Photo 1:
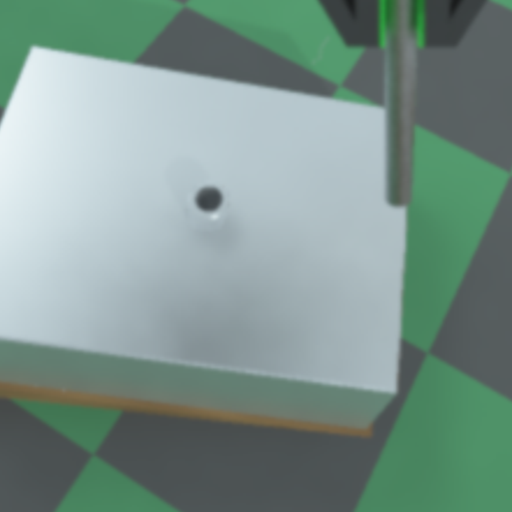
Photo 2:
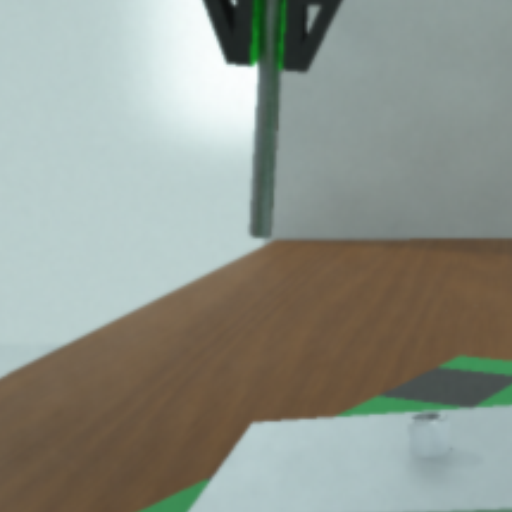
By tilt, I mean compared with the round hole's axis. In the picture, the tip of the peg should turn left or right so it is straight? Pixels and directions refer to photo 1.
left

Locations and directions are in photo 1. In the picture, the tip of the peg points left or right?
right

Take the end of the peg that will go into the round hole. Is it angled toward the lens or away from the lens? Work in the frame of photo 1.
Toward the lens

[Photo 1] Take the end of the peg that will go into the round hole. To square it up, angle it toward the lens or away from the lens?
Away from the lens

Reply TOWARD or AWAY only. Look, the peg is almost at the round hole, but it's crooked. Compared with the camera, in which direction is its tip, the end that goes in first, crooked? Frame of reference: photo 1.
TOWARD

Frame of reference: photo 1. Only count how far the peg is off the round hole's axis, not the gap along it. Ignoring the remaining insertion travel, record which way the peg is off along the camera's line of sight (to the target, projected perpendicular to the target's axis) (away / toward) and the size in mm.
Toward, 7.1 mm

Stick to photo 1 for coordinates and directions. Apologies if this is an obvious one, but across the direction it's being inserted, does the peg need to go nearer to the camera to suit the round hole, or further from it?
further

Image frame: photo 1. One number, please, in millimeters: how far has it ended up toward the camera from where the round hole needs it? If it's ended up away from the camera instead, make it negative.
+7.1 mm

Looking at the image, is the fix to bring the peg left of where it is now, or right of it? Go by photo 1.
The fix is to bring it left.

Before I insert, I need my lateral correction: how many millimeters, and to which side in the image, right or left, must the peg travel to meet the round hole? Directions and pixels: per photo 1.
33.7 mm, left

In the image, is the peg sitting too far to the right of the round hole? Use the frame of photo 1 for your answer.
Yes
